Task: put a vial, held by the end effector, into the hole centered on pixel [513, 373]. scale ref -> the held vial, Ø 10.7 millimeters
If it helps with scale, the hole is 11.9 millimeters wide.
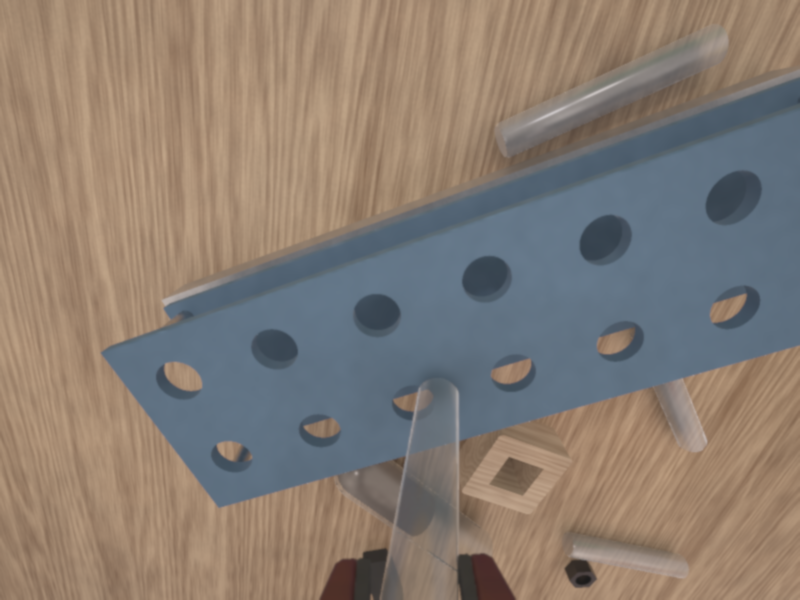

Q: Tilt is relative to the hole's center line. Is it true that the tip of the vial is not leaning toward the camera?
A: Yes
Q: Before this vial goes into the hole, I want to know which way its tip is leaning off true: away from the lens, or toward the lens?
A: Away from the lens
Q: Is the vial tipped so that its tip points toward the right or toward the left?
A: Its tip points toward the right.
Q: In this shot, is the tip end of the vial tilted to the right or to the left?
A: It's tilted to the right.
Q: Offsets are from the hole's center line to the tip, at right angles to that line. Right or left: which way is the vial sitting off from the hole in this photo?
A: left
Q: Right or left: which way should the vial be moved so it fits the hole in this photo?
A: right
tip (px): (438, 393)
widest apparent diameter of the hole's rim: 45 px
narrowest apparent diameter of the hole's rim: 37 px
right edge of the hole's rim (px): (535, 367)
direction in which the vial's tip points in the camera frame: [0.15, -0.32, 0.93]
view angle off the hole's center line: 37.2°
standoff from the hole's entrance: 2.5 mm
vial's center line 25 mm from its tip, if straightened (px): (451, 469)
